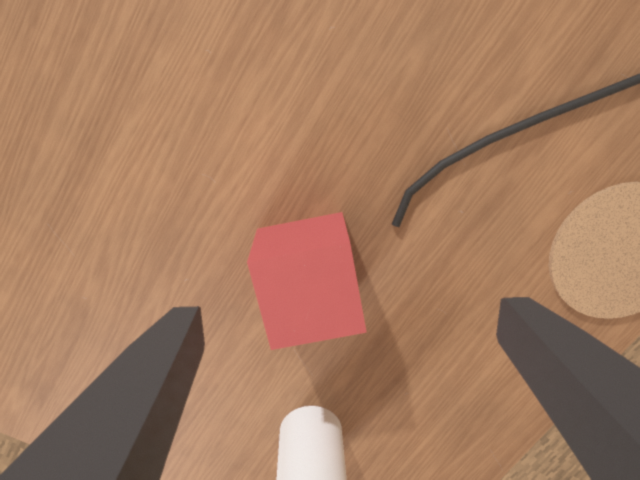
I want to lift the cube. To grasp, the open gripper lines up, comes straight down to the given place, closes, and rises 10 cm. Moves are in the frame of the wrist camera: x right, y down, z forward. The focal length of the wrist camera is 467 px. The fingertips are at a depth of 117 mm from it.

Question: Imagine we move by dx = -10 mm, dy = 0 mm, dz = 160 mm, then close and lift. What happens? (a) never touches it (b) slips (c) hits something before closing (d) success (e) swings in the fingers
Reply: d

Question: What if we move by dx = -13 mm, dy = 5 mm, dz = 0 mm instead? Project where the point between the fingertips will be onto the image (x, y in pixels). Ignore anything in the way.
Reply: [299, 342]

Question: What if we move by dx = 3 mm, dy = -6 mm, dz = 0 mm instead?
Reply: [363, 295]

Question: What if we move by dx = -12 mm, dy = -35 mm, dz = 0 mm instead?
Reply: [303, 180]

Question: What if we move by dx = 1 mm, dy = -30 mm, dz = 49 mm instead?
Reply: [346, 212]

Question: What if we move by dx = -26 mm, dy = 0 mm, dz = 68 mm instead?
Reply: [274, 291]

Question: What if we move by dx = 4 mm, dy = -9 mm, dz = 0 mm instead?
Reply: [367, 287]

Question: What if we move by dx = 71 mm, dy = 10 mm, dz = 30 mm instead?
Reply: [572, 335]

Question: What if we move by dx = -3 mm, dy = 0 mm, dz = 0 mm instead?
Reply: [339, 321]
